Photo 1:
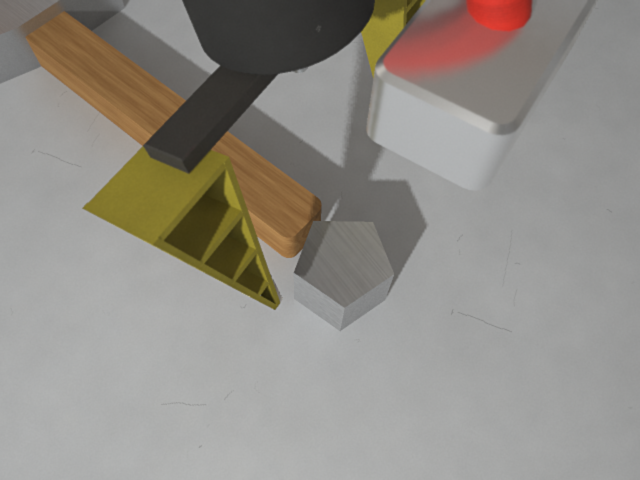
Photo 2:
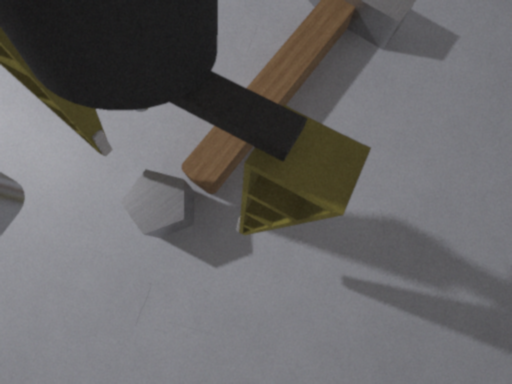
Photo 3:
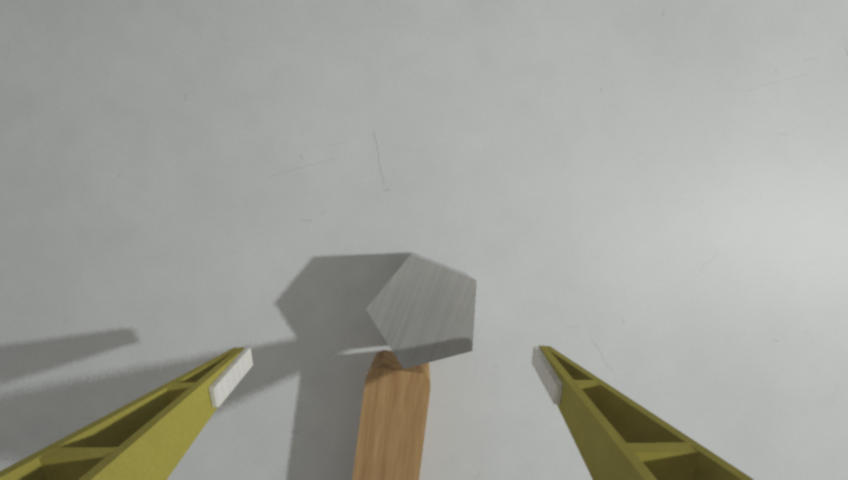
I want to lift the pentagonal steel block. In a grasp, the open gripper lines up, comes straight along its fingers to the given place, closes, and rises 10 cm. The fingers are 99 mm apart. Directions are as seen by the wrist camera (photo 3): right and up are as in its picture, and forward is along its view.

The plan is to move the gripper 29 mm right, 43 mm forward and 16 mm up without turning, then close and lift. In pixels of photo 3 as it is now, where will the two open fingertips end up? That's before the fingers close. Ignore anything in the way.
(359, 290) and (562, 290)

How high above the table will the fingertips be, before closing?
8 mm

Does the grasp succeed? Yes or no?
Yes
